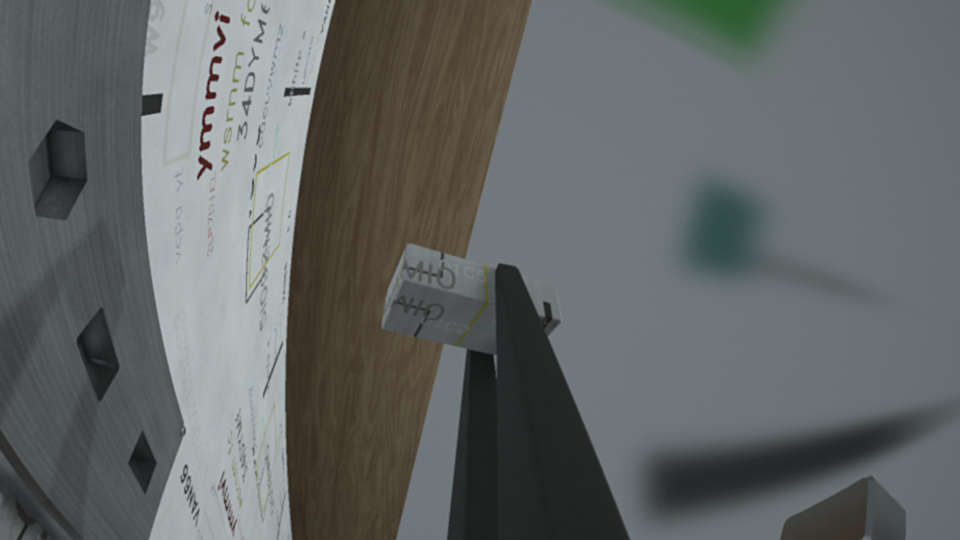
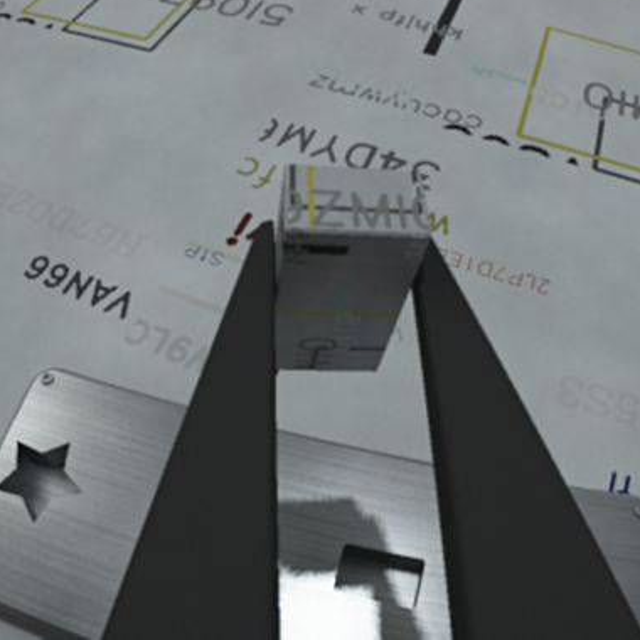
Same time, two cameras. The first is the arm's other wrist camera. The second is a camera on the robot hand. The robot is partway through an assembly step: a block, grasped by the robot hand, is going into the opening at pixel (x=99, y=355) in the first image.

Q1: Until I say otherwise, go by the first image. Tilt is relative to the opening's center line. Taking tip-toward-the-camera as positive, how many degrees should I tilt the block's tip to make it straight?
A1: -4 degrees
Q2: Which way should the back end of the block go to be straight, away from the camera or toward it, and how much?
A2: Toward the camera, 4 degrees.
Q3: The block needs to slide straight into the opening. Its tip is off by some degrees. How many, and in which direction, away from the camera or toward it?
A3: 4 degrees, toward the camera.
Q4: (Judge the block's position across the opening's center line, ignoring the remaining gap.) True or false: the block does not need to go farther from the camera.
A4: True
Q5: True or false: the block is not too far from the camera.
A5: False
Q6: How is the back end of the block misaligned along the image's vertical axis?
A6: Tilted down
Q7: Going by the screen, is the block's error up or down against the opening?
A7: The error is up on the screen.
